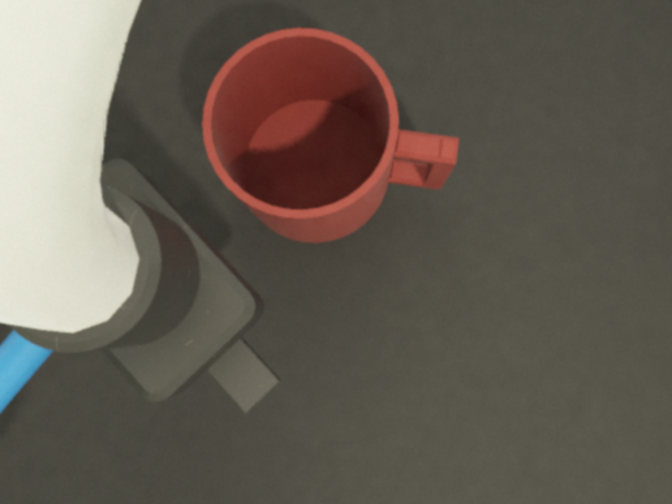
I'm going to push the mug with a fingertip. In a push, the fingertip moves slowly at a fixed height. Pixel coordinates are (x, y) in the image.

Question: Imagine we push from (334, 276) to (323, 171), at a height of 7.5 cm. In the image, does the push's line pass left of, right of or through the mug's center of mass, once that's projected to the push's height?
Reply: Through it

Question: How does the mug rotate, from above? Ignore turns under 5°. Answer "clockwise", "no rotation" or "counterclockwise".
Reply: no rotation
